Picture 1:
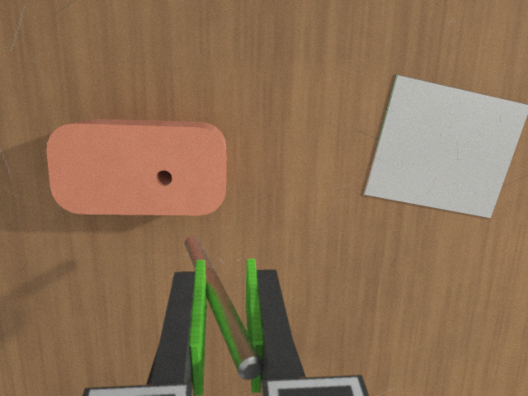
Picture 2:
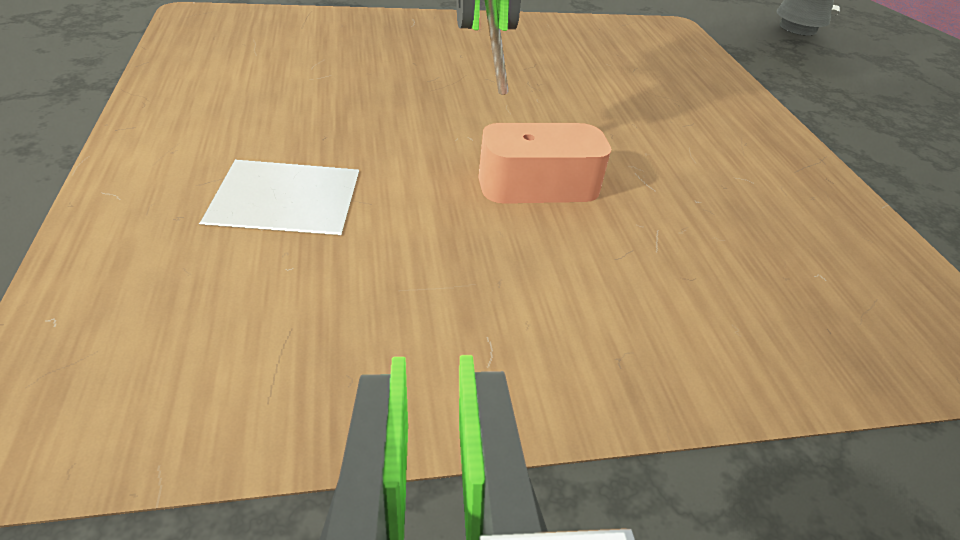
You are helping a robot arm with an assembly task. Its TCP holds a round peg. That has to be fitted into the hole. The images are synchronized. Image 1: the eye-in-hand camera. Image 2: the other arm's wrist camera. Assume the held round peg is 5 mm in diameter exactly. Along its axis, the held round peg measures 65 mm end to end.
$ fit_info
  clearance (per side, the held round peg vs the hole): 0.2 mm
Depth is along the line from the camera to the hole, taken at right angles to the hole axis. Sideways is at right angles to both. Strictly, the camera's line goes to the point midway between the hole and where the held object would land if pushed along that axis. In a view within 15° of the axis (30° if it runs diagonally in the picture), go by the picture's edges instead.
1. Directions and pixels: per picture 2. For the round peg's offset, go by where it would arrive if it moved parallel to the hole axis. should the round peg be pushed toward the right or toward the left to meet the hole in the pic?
toward the right
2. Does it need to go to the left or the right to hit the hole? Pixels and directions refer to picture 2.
right
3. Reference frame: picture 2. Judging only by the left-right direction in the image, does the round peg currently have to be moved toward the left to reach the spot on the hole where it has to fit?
No
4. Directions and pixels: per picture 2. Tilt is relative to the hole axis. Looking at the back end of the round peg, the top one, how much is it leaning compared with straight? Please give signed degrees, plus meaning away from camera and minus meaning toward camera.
-2°
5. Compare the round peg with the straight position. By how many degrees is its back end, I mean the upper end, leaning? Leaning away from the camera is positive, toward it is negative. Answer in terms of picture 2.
-2°
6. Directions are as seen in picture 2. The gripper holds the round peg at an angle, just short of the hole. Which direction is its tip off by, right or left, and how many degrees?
Right, 14 degrees
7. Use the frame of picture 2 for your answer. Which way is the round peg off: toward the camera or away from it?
Away from the camera, 15.2 mm.
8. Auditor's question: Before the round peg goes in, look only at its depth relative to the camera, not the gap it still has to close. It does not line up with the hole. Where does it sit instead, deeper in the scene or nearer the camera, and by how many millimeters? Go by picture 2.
Deeper in the scene, 15.2 mm
